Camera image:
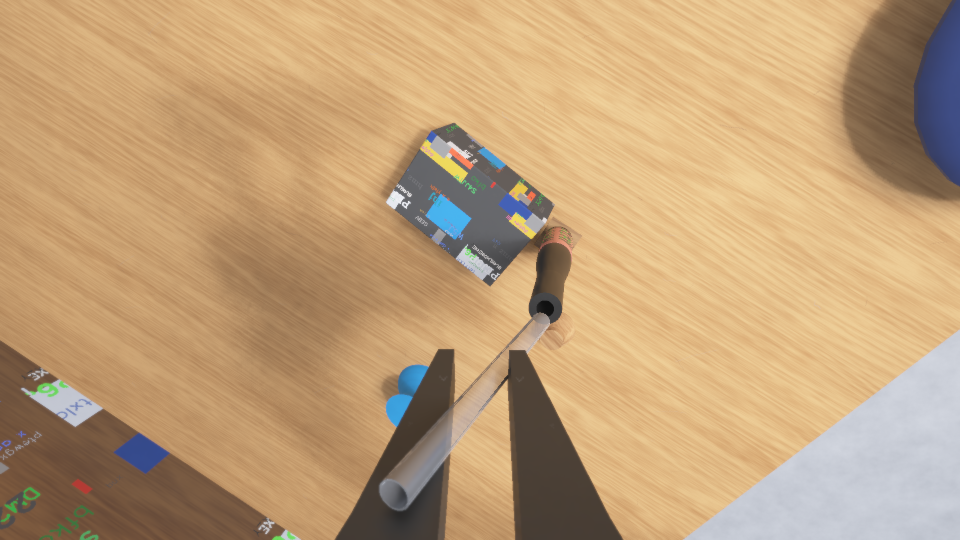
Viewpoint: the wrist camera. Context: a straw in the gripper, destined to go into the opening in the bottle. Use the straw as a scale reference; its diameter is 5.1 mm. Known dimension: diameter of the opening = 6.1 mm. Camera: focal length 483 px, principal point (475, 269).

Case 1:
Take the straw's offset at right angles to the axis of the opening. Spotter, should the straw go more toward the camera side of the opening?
No
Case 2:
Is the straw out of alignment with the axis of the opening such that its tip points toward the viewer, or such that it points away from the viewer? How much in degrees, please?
toward, 2 degrees
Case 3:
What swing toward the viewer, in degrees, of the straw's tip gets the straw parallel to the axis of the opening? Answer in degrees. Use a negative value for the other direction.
-2
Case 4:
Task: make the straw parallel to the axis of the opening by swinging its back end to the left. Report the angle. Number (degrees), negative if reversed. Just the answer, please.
-12
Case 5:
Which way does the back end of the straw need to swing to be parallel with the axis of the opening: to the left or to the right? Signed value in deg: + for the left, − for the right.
-12
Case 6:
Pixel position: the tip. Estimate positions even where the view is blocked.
(541, 321)
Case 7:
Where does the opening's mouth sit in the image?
(545, 308)
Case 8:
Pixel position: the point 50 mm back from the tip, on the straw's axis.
(466, 409)
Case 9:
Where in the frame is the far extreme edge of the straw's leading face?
(539, 329)
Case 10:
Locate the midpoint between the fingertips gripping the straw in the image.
(481, 365)
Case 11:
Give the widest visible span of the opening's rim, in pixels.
18 px
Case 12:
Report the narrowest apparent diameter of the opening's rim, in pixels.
17 px
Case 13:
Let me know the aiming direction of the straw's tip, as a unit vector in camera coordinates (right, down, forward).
[0.40, -0.24, 0.88]
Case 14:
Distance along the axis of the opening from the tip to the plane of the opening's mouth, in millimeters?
30.4 mm
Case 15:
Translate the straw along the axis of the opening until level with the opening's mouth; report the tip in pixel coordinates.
(547, 289)
